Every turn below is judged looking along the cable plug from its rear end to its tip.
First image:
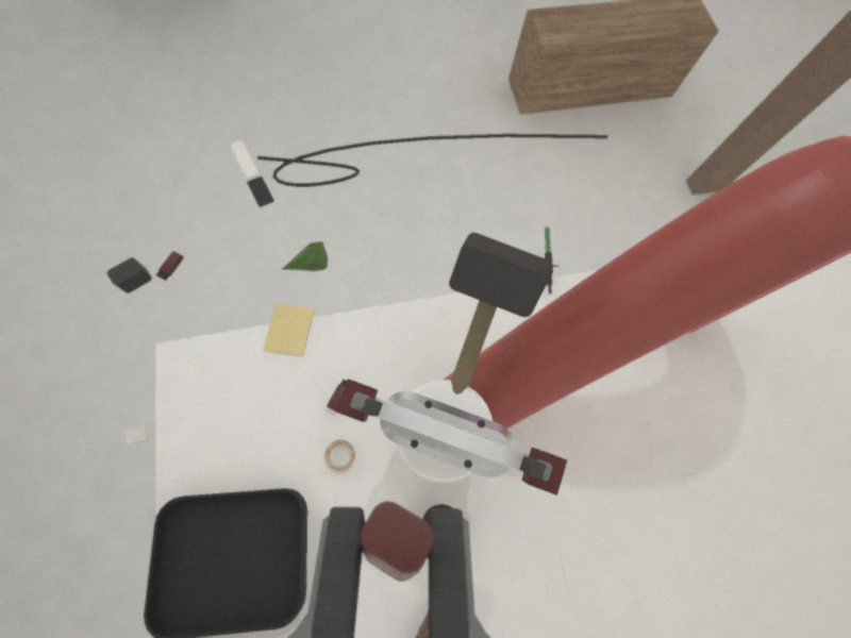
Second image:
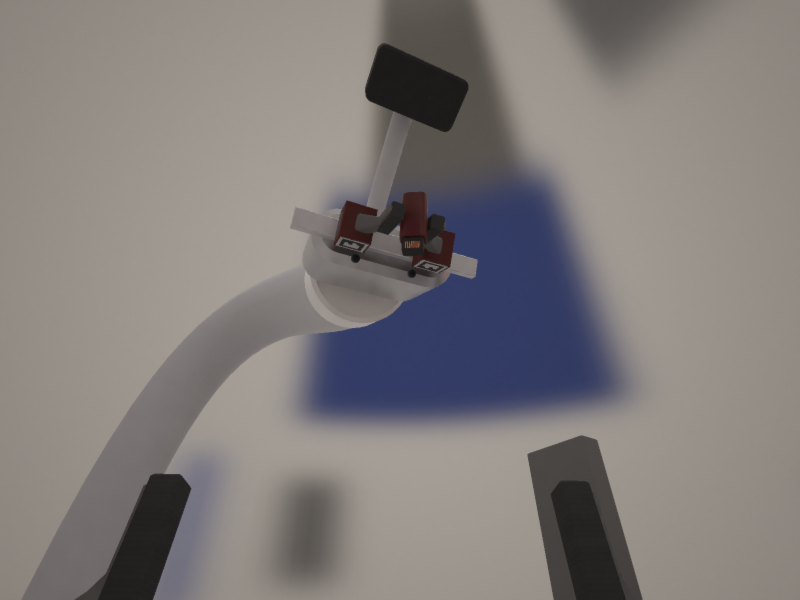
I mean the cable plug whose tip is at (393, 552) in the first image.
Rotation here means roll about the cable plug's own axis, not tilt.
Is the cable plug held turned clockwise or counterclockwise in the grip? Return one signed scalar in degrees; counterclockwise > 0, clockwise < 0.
-28
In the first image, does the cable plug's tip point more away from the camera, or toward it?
Away
